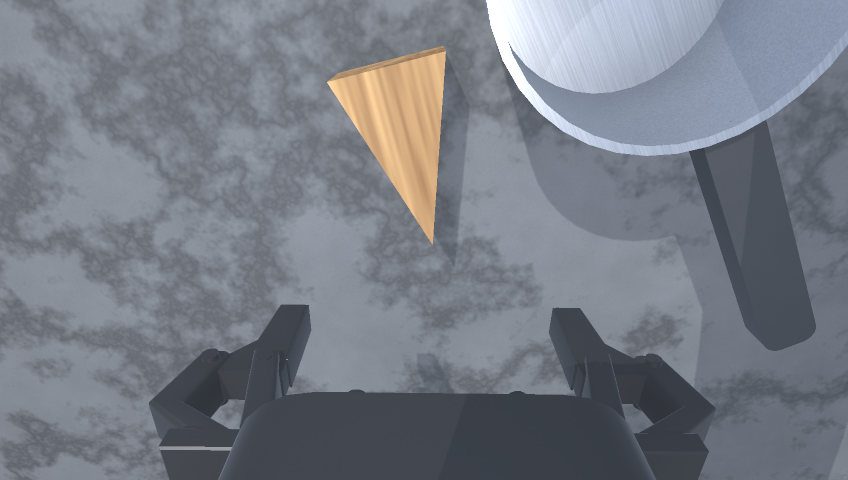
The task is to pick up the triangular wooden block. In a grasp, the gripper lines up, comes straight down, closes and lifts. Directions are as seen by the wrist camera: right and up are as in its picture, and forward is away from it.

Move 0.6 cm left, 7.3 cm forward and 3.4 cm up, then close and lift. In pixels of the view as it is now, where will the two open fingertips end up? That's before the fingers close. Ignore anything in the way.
[332, 225] and [499, 227]

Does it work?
Yes.

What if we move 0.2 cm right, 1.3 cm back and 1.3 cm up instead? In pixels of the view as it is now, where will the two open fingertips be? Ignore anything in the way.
[306, 282] and [567, 285]

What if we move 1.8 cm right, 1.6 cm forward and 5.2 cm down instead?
[367, 449] and [586, 451]

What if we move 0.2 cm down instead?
[310, 322] and [550, 325]

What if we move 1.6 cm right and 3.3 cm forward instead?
[368, 304] and [569, 307]

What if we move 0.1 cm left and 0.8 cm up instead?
[306, 294] and [547, 297]

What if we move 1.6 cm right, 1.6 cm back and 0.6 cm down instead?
[350, 345] and [616, 348]

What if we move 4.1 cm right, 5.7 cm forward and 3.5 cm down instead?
[427, 373] and [606, 375]
